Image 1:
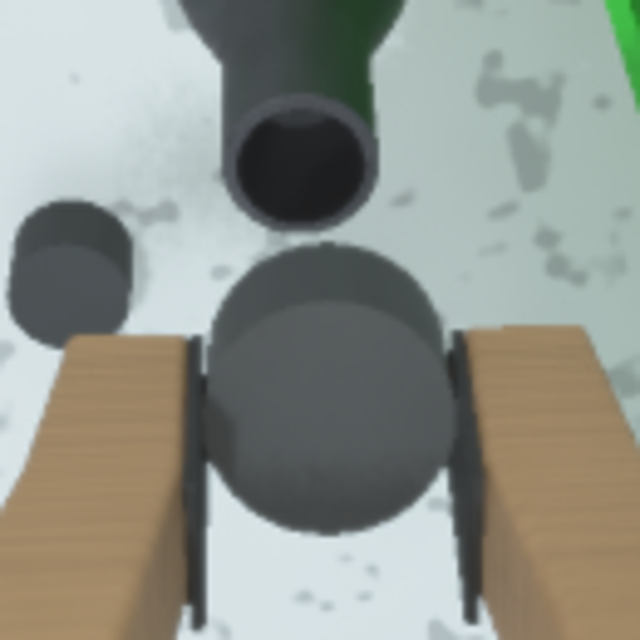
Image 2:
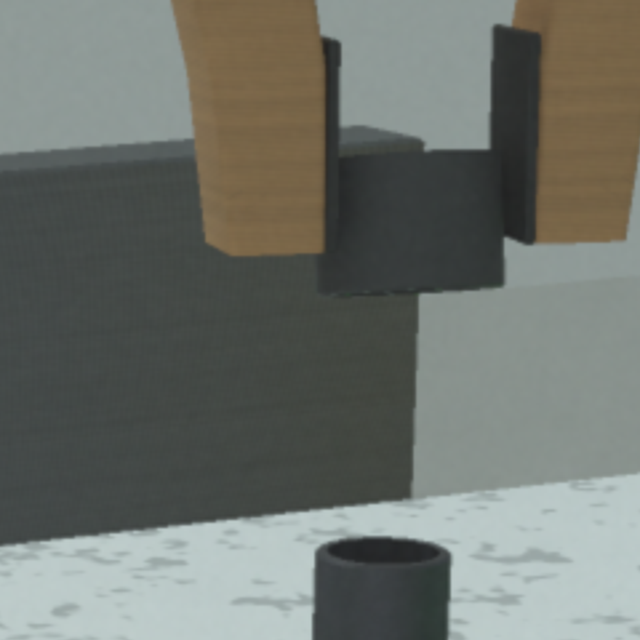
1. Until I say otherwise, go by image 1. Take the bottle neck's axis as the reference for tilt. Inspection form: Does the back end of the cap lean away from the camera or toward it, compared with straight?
The back end leans 12° toward the camera.
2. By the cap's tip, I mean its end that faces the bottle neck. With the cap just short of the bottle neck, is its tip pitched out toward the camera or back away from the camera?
Back away from the camera
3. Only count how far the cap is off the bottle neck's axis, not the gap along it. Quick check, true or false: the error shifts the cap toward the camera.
False
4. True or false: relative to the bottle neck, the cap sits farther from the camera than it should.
True
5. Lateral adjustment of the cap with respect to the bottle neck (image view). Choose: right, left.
Left
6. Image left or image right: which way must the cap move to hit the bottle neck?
Image left
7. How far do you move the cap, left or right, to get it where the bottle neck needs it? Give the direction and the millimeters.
1.3 mm left
